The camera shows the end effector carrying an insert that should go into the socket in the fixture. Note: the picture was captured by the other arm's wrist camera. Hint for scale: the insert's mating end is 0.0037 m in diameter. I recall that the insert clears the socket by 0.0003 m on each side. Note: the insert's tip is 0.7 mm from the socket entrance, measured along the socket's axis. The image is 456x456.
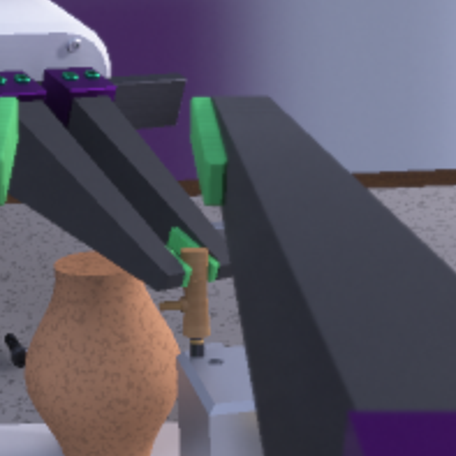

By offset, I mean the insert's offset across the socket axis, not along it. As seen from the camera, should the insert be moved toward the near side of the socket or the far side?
near

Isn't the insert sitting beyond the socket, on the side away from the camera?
Yes

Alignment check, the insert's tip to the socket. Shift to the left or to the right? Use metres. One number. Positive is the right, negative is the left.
0.004

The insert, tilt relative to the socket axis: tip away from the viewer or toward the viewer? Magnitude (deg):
toward, 4°

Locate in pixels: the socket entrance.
(215, 361)

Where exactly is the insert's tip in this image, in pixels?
(197, 356)

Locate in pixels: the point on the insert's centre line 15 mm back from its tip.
(195, 298)

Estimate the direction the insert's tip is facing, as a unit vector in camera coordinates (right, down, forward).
[0.04, 0.99, 0.10]

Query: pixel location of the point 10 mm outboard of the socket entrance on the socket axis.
(214, 323)

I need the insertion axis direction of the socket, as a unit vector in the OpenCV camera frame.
[0.05, 0.98, 0.18]

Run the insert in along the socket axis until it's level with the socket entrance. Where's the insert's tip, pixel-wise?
(197, 358)

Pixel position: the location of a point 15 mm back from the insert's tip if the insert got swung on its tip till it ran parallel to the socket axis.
(195, 299)

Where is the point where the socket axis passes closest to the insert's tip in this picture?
(215, 359)
